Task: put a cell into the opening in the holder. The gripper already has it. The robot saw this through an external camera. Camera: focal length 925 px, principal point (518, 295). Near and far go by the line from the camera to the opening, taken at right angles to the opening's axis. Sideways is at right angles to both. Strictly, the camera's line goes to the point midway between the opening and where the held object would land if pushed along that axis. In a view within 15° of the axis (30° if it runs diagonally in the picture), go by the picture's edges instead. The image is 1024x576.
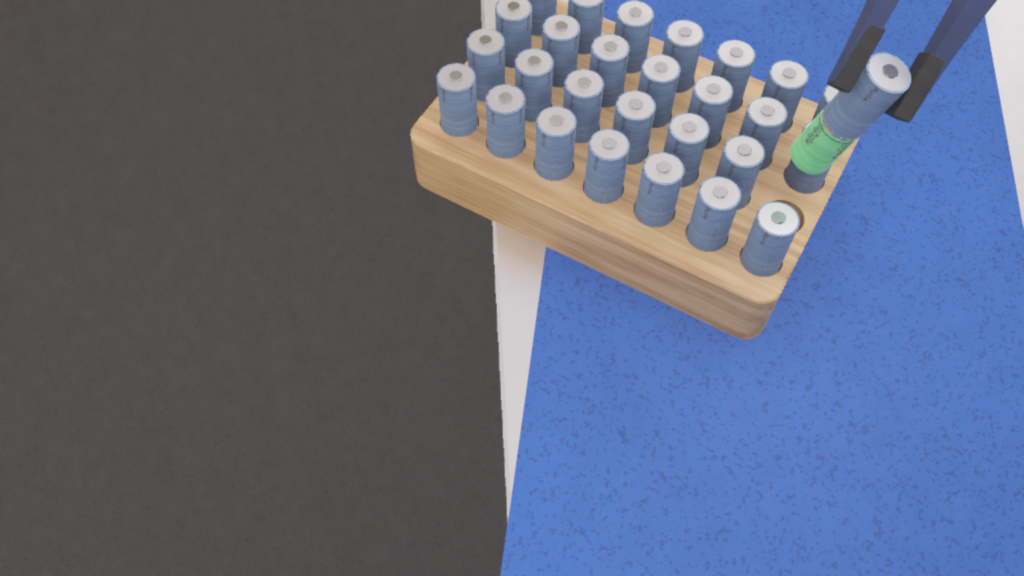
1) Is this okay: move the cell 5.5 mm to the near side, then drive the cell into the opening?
No. Tilt the cell's tail end 14 deg left and 2 deg to the far side, pivoting on its tip. Then make that move, and guide it straight in.
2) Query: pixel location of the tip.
(809, 156)
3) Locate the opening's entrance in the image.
(783, 216)
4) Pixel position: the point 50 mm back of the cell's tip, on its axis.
(864, 99)
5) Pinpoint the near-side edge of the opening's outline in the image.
(776, 232)
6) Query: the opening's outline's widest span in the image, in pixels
43 px
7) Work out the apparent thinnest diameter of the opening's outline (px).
33 px
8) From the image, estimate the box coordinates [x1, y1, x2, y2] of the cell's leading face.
[789, 138, 829, 175]
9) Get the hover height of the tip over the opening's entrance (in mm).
44.6 mm
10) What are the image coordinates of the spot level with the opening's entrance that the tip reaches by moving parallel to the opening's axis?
(786, 209)
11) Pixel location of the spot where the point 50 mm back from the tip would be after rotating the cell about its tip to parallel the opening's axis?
(840, 85)
